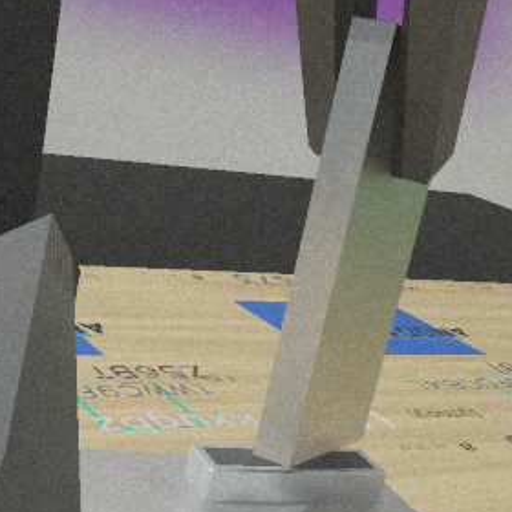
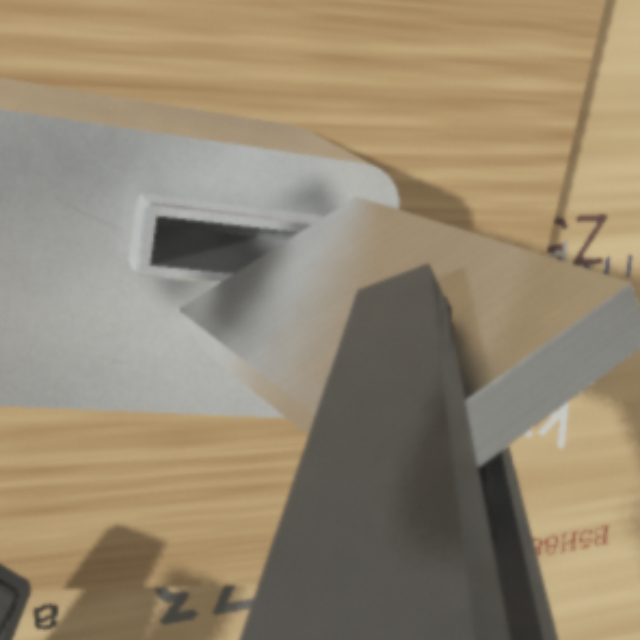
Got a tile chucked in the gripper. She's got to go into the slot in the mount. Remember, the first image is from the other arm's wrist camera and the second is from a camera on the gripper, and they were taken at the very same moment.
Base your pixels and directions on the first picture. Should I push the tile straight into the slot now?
No. Tilt the tile's tail end 5.9 deg nearer to the camera, pivoting on its tip. Twist it 37.4 deg clockwise, as seen from its tail end. Move the tile 3 mm to the left. Then guide it straight in.
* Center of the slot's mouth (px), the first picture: (290, 458)
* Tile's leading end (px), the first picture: (310, 447)
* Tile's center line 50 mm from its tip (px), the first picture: (383, 151)
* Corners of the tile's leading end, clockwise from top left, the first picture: (252, 455), (328, 429), (362, 440), (288, 468)
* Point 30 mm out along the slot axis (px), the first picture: (331, 293)
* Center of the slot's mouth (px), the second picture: (260, 252)
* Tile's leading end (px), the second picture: (280, 271)
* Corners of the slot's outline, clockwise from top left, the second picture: (156, 215), (363, 239), (355, 285), (149, 265)
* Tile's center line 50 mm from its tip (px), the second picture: (440, 355)
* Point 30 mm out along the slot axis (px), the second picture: (327, 314)
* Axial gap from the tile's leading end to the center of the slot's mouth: 3 mm
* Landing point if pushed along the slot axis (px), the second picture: (274, 265)
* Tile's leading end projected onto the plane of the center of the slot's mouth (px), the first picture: (306, 463)
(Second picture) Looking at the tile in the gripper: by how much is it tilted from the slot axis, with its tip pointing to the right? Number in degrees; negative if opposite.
-3.7
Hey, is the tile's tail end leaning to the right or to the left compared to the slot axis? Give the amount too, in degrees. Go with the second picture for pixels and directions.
Right, 3.7 deg
